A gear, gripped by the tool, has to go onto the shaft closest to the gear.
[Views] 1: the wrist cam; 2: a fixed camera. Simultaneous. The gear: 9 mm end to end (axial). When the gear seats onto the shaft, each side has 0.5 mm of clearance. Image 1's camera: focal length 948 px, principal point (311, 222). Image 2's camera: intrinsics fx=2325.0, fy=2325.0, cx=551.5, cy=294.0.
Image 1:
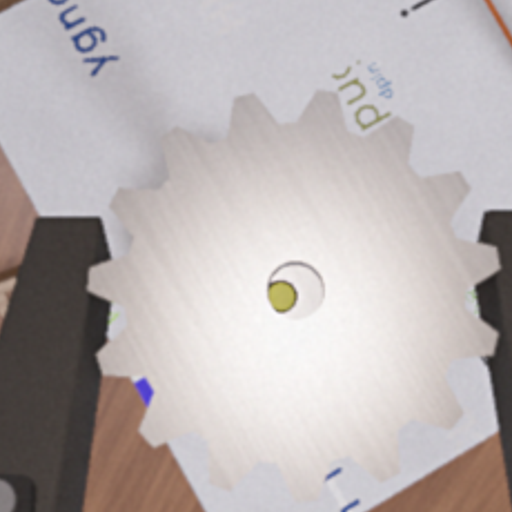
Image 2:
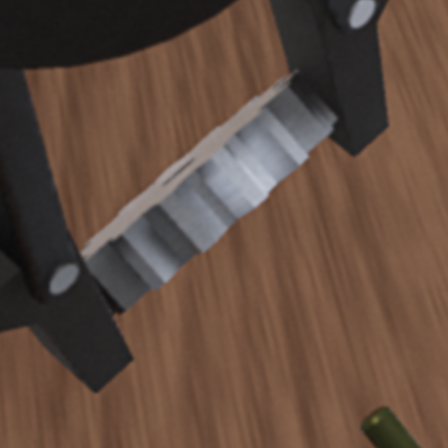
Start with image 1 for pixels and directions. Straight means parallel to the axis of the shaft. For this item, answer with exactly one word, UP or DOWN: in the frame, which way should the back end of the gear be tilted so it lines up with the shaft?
DOWN
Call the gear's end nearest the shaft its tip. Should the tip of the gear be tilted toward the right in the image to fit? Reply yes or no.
no
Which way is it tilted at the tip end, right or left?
right
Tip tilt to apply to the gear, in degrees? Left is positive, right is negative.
+3°
